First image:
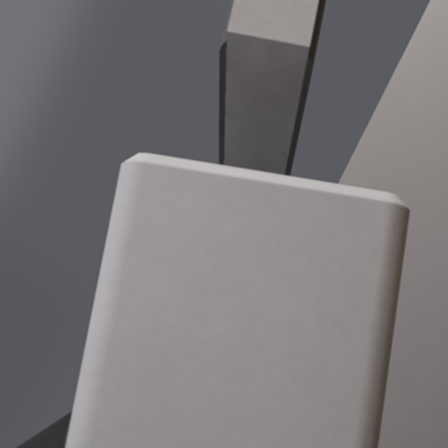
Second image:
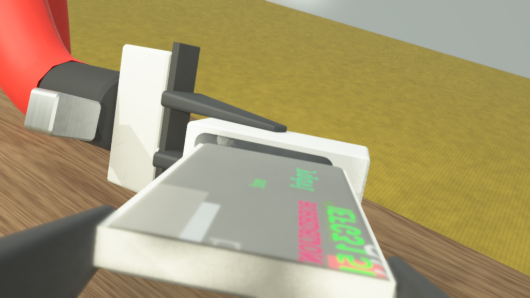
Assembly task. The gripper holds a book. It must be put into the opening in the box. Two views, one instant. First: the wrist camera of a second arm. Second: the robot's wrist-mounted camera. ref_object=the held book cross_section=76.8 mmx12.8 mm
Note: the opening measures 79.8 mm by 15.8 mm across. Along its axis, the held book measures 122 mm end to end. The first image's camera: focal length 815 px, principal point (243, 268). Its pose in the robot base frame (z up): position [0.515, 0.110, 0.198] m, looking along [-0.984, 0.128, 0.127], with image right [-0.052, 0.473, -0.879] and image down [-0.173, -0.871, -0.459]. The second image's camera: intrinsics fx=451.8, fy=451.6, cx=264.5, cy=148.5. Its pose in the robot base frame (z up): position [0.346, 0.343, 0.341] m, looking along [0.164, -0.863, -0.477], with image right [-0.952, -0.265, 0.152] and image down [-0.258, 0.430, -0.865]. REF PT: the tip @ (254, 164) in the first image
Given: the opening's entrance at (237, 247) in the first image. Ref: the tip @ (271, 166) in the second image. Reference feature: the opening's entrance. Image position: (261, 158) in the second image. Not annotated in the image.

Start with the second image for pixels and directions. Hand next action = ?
Tilt the book's back end 8 deg to the left and 3 deg toward the top of the picture, pivoting on its tip. Move the book 8.6 mm to the left and 1.8 mm toward the top of the picture. Then push it straight in.
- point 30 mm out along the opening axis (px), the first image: (267, 71)
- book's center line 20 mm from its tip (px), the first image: (275, 65)
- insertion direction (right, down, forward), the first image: [-0.16, 0.97, -0.16]
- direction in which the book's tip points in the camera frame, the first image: [-0.19, 0.94, -0.30]
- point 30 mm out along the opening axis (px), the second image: (248, 167)
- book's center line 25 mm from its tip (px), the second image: (267, 178)
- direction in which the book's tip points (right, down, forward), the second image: [0.07, -0.18, 0.98]
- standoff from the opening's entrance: 16.6 mm
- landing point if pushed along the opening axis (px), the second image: (276, 161)
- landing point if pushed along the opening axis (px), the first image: (239, 257)
